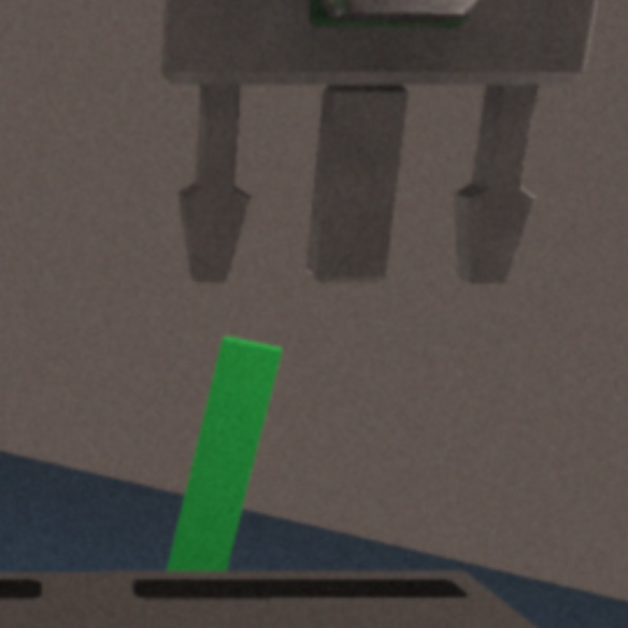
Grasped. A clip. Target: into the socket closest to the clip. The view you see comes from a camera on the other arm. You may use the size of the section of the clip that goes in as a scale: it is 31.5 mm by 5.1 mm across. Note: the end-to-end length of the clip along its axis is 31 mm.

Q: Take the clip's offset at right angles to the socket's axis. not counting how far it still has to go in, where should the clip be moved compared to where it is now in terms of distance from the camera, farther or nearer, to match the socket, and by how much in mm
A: nearer, 3 mm
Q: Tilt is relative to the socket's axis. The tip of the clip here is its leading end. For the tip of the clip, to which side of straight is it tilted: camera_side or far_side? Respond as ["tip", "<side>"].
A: ["tip", "far_side"]
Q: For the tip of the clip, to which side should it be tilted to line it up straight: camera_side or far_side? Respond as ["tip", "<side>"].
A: ["tip", "camera_side"]
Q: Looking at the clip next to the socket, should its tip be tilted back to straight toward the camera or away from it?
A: Its tip should be tilted back toward the camera.
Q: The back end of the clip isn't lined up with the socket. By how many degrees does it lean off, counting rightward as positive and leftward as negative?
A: +2°
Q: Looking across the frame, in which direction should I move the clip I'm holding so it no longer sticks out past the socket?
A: To the left.
